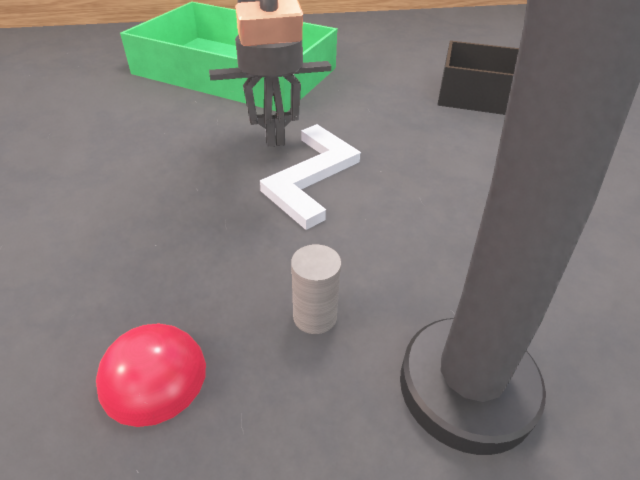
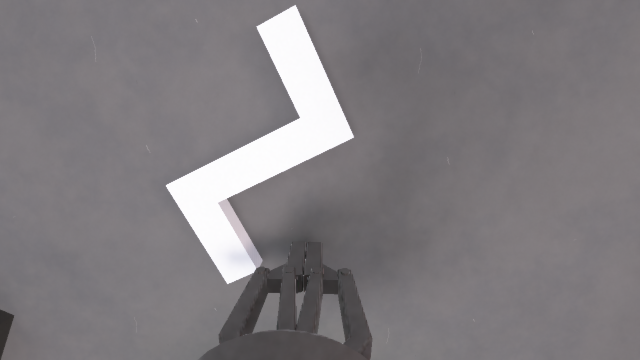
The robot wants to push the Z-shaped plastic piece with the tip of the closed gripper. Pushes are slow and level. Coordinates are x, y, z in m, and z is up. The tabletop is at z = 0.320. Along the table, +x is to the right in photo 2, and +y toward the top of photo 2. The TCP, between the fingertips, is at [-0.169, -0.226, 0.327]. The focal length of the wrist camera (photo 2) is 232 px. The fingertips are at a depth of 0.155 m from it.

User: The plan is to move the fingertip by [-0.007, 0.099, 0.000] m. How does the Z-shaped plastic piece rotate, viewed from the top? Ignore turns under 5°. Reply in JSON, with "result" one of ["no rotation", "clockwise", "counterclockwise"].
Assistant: {"result": "counterclockwise"}

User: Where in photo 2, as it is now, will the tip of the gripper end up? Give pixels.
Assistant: [293, 91]

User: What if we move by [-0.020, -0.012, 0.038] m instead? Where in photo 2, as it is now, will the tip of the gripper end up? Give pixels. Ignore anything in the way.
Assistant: [262, 307]
